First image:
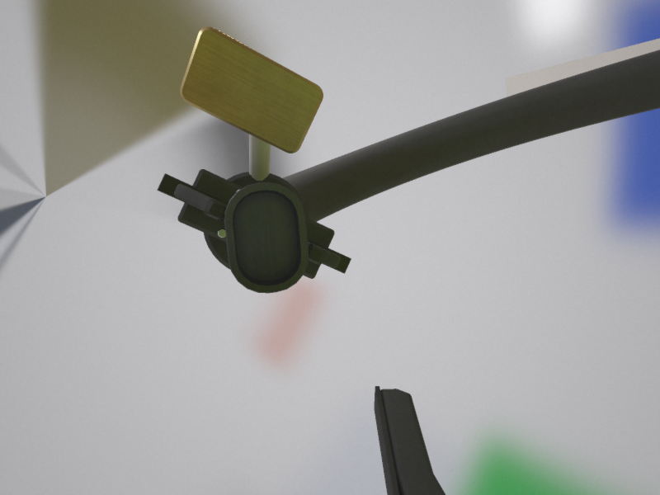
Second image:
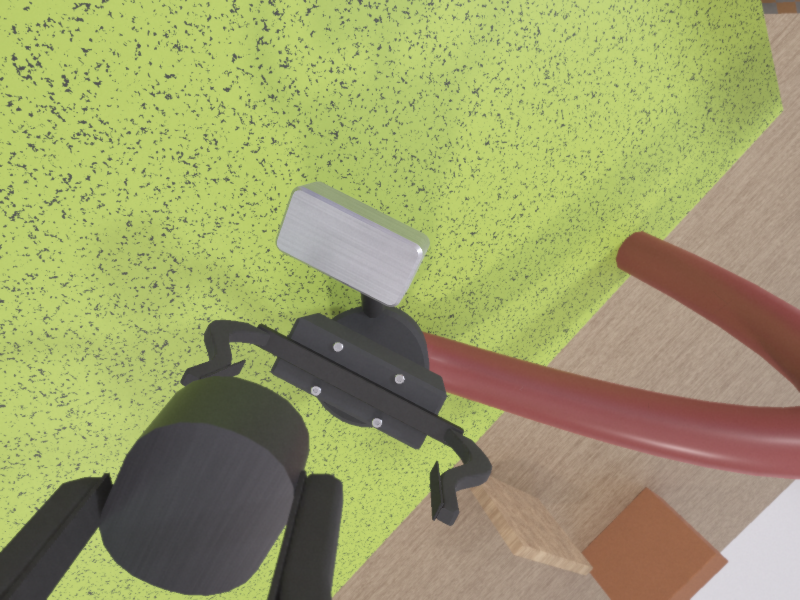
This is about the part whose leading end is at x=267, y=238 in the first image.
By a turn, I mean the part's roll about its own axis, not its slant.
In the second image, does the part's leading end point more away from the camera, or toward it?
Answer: Away
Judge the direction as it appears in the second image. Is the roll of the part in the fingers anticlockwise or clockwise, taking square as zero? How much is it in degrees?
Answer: Clockwise, 30 degrees
